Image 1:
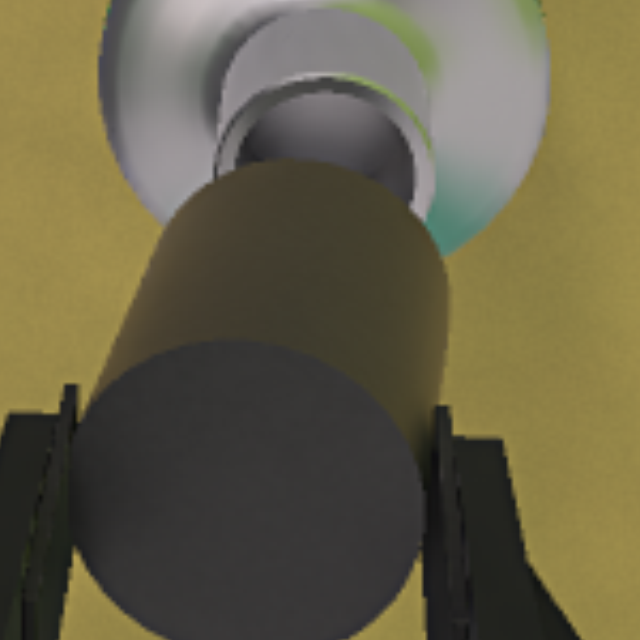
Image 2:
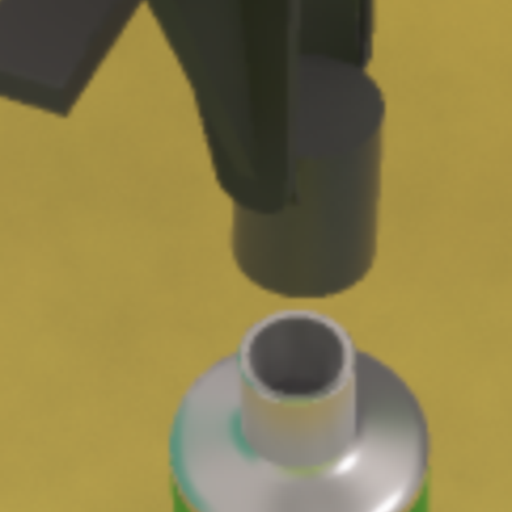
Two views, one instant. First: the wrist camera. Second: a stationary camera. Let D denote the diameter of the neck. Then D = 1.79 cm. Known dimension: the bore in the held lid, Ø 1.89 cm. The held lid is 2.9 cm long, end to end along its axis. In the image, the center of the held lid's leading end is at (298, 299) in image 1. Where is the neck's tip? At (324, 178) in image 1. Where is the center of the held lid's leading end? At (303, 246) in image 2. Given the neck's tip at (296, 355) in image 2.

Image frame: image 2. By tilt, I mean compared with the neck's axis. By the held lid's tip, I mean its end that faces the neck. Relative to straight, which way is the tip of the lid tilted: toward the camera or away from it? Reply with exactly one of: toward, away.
toward
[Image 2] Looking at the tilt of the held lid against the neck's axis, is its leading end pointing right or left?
Left
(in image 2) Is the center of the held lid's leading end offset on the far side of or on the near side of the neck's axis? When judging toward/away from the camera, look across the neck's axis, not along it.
Far side
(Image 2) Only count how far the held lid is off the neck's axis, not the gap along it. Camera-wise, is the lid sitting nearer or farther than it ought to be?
farther
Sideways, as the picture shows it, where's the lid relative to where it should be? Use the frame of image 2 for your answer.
Too far right
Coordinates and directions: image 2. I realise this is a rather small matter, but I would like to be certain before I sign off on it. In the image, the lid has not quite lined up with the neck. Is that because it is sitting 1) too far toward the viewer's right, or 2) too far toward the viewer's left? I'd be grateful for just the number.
1
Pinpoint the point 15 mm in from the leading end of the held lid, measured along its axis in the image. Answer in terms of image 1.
(272, 395)
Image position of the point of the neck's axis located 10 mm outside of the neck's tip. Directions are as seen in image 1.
(325, 226)
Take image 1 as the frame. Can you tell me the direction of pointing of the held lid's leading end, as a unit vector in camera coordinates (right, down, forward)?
[0.13, -0.36, 0.92]
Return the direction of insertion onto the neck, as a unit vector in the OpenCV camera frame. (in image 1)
[0.02, -0.36, 0.93]
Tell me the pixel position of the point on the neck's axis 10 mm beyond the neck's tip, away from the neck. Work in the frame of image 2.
(295, 316)
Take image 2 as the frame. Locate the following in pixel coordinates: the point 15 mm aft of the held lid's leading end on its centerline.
(306, 175)
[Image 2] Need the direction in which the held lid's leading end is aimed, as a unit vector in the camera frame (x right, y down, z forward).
[0.01, 0.75, 0.66]
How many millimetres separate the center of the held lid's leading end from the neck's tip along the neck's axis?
25.2 mm
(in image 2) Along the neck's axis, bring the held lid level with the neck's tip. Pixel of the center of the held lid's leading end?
(306, 347)
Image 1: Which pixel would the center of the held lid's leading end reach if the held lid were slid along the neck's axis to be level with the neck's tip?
(301, 168)
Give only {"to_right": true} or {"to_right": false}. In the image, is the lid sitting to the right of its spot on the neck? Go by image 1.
{"to_right": false}
